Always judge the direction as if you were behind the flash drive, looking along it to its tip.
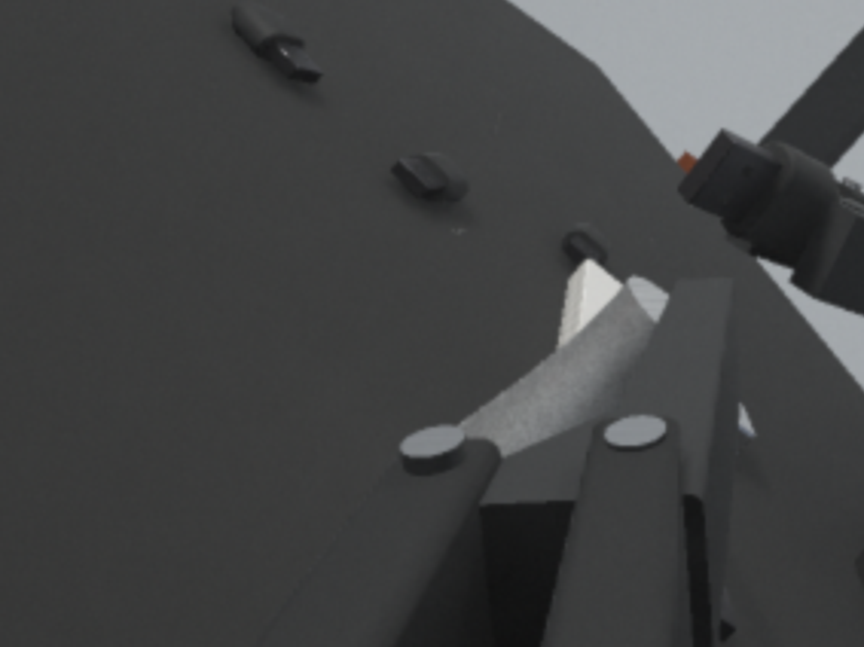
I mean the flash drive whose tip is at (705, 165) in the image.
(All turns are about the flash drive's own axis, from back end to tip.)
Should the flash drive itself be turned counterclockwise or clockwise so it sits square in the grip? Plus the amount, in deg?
clockwise, 13 degrees
